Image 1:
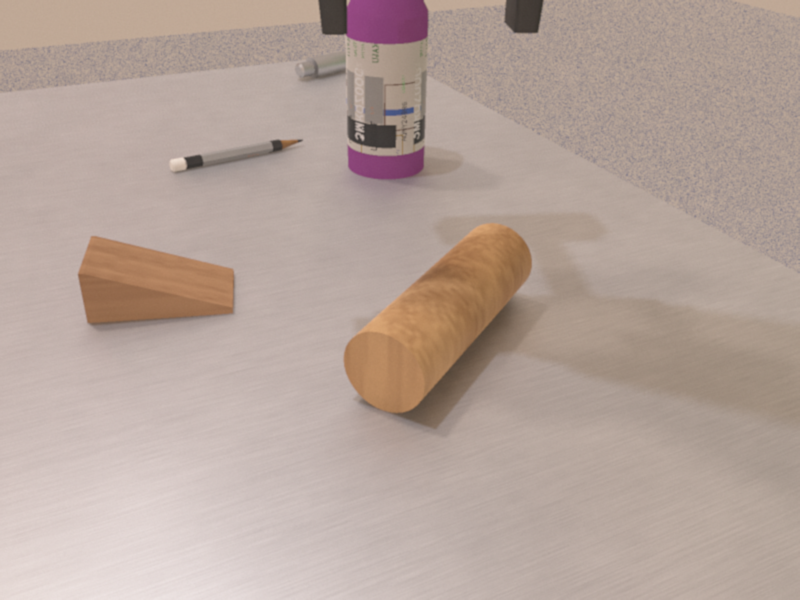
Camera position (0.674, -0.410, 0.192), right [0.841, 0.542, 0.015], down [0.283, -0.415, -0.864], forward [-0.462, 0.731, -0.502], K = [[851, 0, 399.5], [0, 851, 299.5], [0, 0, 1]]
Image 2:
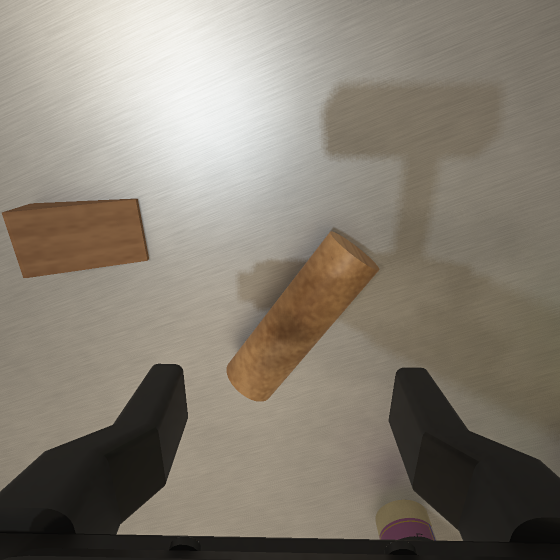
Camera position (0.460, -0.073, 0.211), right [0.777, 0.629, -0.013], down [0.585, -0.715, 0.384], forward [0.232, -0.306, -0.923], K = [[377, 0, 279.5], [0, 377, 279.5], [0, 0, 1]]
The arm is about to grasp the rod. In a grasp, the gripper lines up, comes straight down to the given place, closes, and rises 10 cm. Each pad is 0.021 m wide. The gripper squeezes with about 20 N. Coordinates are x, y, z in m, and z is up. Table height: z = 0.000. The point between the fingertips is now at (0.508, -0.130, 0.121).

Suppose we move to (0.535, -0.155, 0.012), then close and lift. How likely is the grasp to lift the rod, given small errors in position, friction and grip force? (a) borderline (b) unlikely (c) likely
c

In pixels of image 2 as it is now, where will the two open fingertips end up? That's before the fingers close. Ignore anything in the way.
(245, 322) and (347, 323)

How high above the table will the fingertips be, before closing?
0.012 m

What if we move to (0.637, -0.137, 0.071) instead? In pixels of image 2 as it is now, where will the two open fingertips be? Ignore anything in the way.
(418, 468) and (540, 470)

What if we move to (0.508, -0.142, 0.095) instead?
(184, 368) and (350, 370)

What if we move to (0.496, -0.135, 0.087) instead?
(175, 327) and (337, 329)

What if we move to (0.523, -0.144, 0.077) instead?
(223, 364) and (368, 366)
